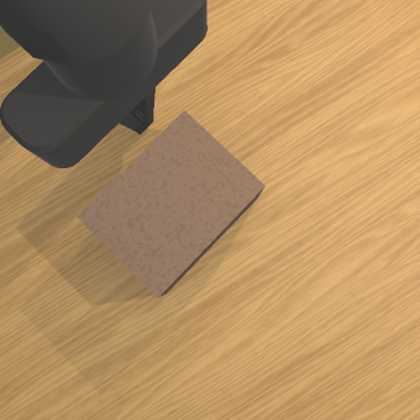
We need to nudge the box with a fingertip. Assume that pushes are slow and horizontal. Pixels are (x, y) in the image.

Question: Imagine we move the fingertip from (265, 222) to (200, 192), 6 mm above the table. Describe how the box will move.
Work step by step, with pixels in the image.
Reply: In the image, it goes mostly left.
The center of mass is at (174, 207). Projected to the push's height, it's at (177, 211).
The push's line passes above the center of mass.
Pushing left, above the center of mass, turns it counterclockwise.
Answer: It slides, and turns counterclockwise by about 15° (seen from above).
